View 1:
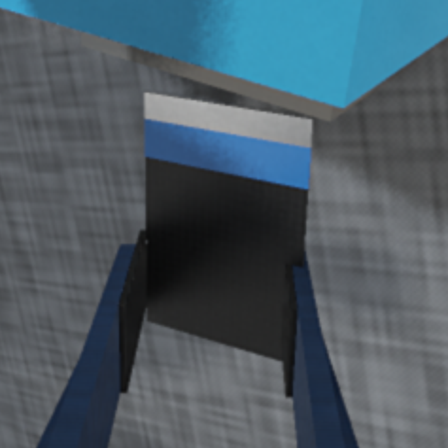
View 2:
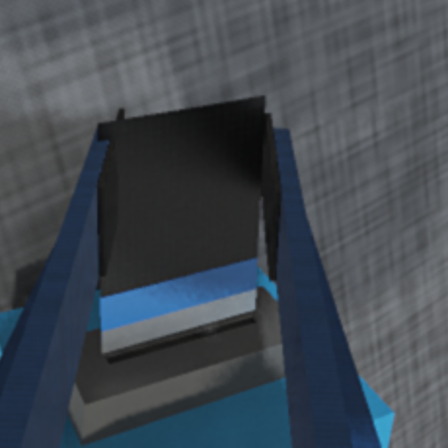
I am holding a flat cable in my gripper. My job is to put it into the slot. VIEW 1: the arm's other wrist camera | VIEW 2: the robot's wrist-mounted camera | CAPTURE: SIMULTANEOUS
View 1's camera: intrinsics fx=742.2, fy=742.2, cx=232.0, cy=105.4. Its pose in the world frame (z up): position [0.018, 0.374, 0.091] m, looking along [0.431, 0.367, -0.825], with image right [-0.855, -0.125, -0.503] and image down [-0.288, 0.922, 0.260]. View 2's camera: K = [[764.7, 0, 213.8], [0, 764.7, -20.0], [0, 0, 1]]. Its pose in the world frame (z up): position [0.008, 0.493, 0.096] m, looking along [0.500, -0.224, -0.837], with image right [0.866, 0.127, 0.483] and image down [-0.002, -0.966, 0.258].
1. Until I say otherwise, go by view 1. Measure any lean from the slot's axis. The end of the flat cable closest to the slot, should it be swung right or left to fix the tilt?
It should be swung right.

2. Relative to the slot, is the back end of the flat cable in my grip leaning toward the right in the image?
Yes

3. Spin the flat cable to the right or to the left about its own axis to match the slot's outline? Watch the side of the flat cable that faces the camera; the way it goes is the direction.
Left

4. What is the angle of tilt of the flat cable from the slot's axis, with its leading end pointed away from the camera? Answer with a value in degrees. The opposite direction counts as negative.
4

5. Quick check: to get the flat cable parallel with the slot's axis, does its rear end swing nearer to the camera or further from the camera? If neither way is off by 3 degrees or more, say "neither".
Further

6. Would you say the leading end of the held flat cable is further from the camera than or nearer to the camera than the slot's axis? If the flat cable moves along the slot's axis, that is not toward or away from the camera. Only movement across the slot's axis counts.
Nearer

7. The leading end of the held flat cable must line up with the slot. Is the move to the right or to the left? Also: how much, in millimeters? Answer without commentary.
Left, 0.9 mm

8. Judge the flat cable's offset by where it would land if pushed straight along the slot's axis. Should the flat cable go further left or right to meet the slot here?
left

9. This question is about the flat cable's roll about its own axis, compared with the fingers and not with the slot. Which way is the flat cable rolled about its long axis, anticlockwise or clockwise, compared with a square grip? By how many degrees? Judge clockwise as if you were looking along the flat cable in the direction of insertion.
Anticlockwise, 24 degrees
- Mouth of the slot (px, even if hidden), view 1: [222, 68]
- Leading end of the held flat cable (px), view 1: [225, 104]
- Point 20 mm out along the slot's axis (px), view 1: [208, 194]
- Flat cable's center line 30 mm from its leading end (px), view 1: [220, 294]
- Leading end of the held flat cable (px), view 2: [181, 329]
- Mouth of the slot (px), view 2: [185, 337]
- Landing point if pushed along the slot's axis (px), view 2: [178, 351]
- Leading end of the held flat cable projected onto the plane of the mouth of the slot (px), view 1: [228, 77]

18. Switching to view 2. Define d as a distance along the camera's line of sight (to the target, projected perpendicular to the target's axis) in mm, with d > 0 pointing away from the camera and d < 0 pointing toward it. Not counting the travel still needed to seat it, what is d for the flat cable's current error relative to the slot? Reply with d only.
-3.4

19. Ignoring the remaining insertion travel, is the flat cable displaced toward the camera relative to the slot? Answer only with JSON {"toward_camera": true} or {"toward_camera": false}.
{"toward_camera": true}
